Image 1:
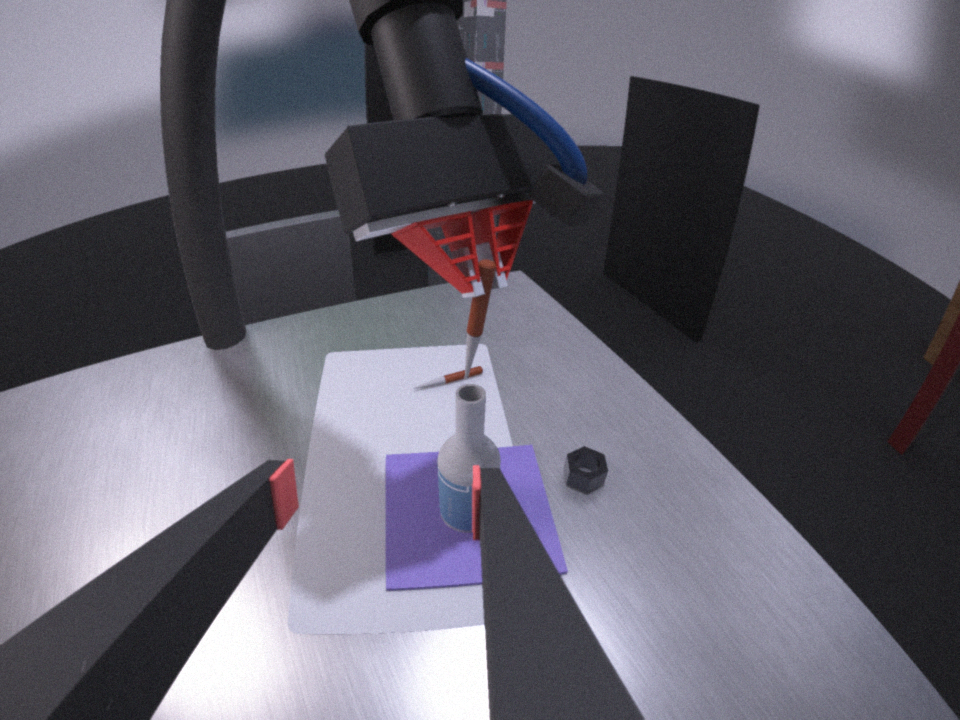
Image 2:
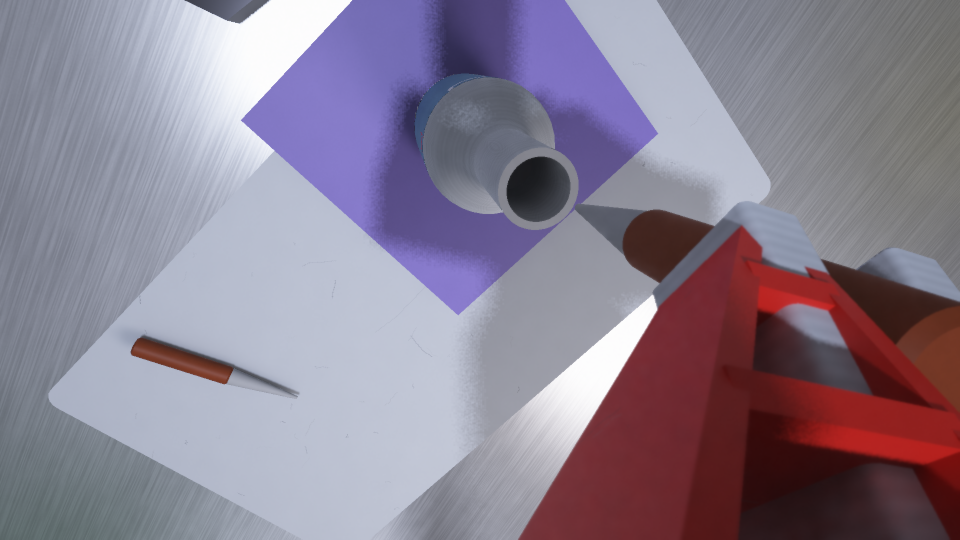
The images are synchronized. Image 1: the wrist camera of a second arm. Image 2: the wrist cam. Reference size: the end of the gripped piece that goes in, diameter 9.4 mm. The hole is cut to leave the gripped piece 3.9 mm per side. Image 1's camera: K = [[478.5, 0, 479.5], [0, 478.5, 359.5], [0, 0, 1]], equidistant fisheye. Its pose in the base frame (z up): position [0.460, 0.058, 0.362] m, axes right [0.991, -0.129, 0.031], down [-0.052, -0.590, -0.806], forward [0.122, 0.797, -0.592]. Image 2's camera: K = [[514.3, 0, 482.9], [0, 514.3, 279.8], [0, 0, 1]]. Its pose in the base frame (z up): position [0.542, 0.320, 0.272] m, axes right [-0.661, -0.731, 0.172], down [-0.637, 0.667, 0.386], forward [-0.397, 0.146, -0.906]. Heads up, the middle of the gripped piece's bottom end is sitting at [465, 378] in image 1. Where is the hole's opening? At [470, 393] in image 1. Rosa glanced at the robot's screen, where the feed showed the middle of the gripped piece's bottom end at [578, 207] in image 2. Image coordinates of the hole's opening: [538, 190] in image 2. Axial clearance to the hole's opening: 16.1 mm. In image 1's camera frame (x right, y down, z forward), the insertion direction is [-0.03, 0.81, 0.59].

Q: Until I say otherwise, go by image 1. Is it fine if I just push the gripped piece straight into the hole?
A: Not yet. Tilt the gripped piece's tail end 7.2 deg to the left and 2.1 deg further from the camera, pivoting on its leading end. Move the gripped piece 4 mm to the right and 4 mm further from the camera. Then guide it straight in.
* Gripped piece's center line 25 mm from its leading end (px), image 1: [471, 349]
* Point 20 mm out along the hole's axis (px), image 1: [471, 371]
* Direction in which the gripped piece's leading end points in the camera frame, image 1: [-0.16, 0.77, 0.61]
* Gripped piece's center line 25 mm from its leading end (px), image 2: [619, 225]
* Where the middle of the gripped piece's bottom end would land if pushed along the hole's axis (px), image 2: [557, 191]
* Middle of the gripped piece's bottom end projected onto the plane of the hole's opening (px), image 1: [465, 396]
